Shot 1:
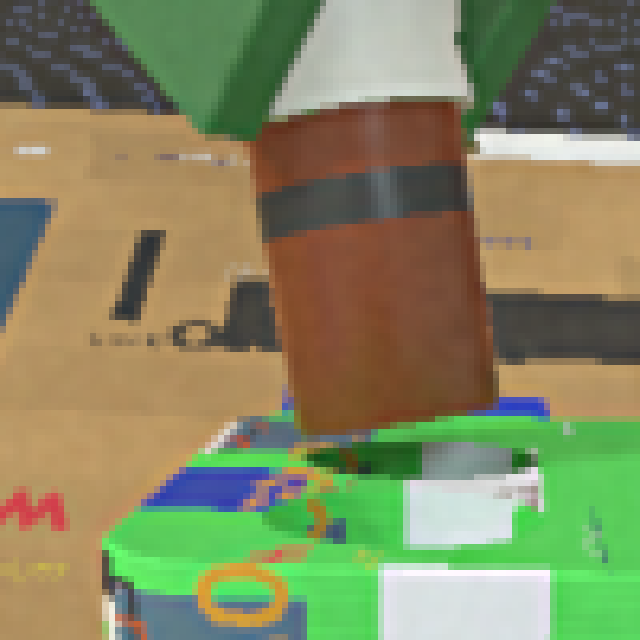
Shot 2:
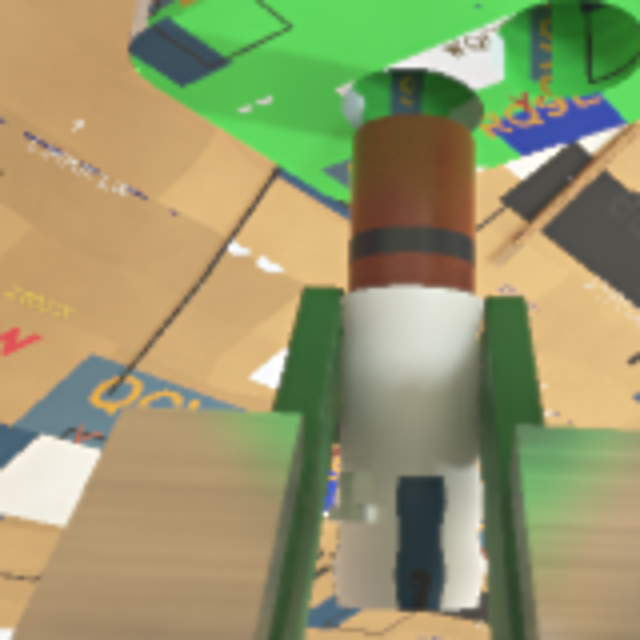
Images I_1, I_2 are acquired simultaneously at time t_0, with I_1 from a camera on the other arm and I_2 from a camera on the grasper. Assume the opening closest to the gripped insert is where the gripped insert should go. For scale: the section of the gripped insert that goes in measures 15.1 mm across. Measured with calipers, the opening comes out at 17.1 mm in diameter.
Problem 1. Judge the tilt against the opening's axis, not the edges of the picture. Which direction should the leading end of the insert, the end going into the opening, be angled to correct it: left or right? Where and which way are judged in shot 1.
left

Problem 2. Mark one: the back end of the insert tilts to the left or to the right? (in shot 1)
left

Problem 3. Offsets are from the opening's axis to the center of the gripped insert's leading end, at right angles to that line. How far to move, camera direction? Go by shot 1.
1.1 mm toward the camera.

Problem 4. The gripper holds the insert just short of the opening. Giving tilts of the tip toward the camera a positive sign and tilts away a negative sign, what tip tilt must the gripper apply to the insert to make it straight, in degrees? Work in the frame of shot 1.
-6°

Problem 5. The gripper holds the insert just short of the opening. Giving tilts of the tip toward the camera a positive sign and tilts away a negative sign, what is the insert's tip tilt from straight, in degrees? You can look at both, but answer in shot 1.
+6°

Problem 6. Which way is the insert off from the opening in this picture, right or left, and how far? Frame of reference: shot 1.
Left, 1.6 mm

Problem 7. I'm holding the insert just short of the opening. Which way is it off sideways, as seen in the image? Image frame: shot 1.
Left.

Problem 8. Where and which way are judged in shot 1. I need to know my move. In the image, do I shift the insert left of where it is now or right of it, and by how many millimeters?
Right of it, 1.6 mm
